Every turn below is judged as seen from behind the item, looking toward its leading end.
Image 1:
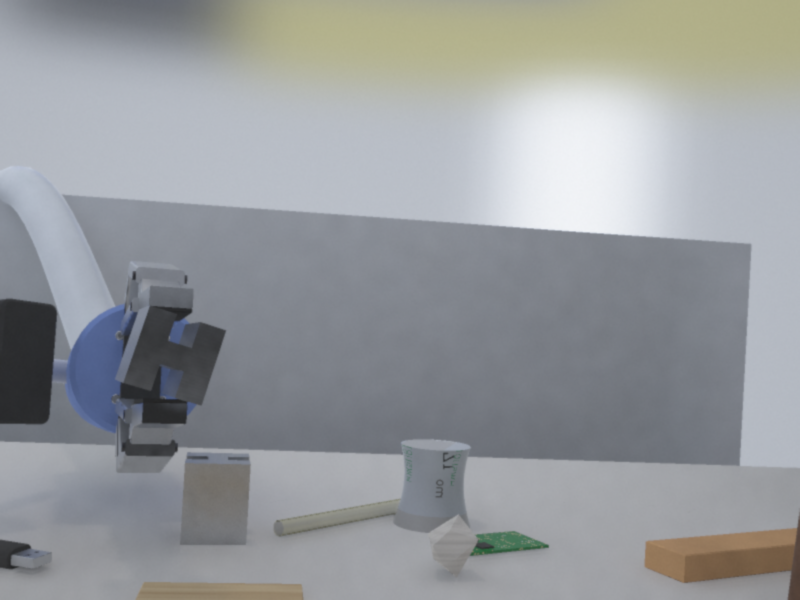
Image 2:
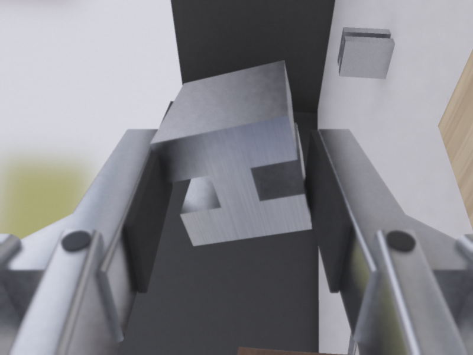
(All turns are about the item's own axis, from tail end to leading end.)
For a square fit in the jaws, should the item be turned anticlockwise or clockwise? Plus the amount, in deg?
15° clockwise
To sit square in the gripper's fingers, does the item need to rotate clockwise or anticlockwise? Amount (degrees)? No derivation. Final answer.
15° clockwise
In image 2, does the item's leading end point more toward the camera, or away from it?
Away
